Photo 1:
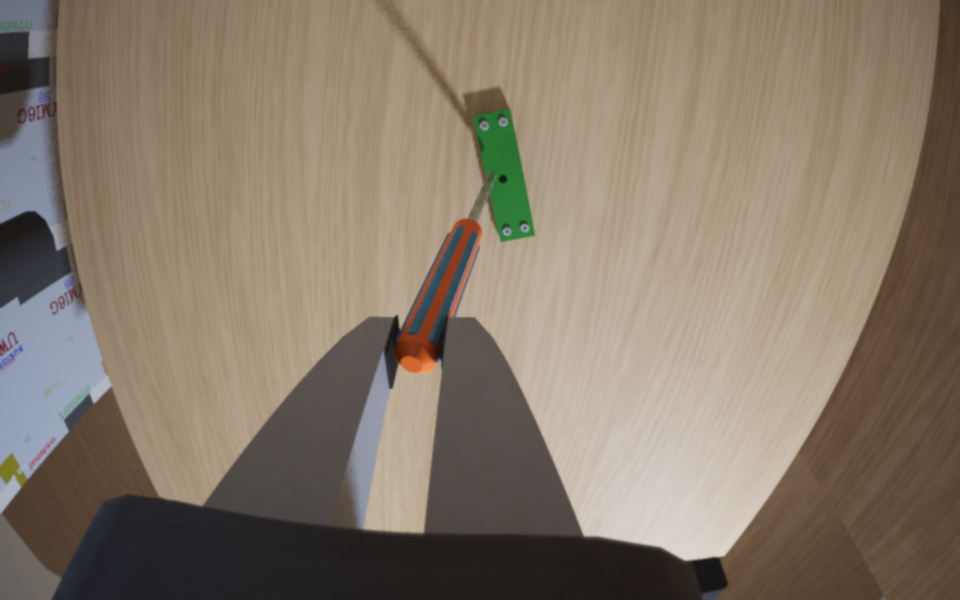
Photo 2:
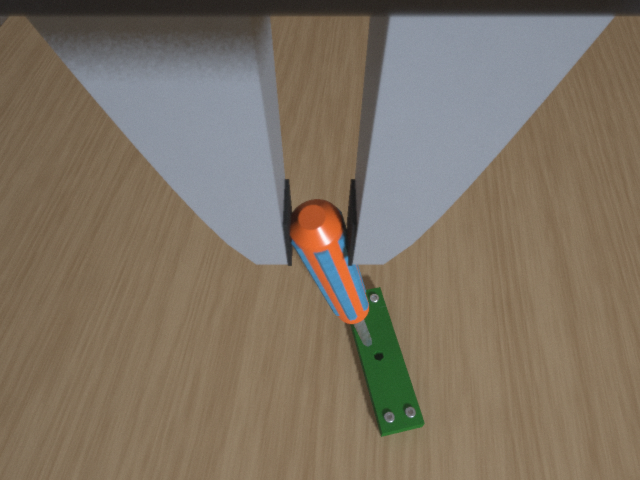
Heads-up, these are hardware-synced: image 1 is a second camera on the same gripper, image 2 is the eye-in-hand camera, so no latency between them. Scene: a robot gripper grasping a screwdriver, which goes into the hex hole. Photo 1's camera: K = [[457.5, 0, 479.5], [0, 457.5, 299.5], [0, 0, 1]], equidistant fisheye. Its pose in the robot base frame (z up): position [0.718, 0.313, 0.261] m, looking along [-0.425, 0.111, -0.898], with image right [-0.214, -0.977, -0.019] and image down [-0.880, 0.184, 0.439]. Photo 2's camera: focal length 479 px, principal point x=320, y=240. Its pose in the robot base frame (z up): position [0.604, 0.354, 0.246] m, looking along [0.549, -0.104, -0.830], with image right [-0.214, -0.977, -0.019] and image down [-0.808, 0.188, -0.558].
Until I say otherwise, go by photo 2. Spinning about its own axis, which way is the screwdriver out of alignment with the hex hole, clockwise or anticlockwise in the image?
It's out clockwise.
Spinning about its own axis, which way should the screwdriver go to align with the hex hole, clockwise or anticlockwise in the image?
It should go anticlockwise.
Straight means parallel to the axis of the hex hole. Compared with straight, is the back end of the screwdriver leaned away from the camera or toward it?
Toward the camera
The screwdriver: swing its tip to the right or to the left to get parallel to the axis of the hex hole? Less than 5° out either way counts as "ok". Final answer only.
left
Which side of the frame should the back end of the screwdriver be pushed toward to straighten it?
Right
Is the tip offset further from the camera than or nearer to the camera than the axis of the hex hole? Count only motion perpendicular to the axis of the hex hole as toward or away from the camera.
further
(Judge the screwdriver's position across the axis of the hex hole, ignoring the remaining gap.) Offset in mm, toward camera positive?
-2.1 mm
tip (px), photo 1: x=492, y=174
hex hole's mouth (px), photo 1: x=502, y=178
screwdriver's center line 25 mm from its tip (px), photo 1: x=483, y=195
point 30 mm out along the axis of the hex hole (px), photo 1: x=504, y=192
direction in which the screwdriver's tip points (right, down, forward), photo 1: [0.18, -0.59, 0.79]
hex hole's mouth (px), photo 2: x=378, y=355
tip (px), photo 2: x=367, y=342
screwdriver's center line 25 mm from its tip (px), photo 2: x=362, y=329
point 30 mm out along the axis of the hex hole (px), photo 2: x=384, y=328
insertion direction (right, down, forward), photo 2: [0.02, 0.56, 0.83]
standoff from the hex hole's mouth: 7.5 mm
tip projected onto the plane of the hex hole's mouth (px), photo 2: x=366, y=348
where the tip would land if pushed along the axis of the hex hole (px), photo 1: x=492, y=172
